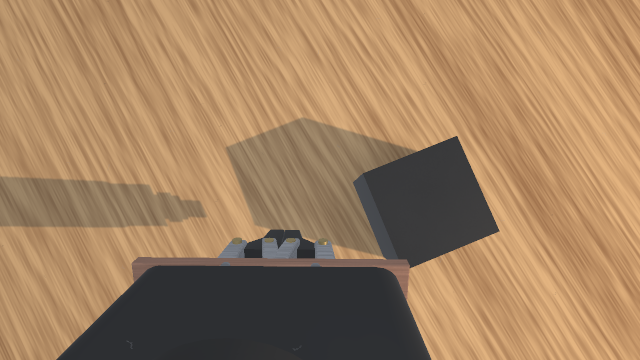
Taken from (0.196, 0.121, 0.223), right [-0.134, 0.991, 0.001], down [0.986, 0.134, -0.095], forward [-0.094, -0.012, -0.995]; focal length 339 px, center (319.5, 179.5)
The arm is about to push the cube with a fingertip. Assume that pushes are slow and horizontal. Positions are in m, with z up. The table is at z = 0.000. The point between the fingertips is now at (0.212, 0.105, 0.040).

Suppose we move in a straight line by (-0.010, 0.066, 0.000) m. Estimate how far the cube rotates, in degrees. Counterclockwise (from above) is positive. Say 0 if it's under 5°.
37

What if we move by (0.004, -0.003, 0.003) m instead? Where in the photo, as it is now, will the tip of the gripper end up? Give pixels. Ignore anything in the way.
(278, 245)

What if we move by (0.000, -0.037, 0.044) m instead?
(183, 234)
